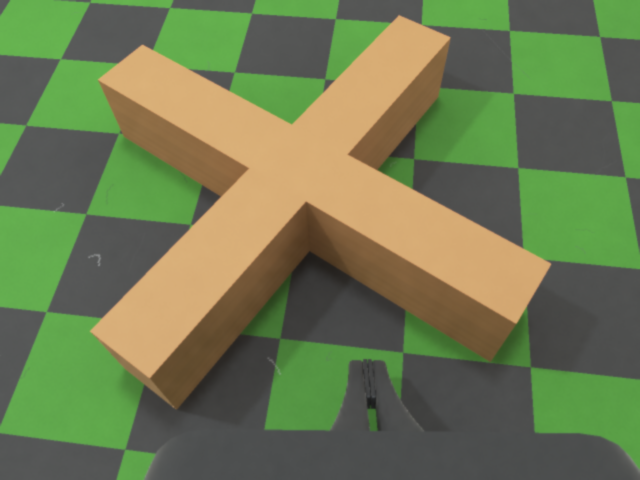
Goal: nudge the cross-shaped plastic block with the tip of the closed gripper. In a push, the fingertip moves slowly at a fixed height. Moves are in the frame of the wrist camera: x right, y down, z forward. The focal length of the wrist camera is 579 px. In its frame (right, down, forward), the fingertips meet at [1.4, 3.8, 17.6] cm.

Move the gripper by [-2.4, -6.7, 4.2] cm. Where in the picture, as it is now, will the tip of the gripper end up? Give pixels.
[294, 161]

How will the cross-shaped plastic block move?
It slides along with almost no turn.
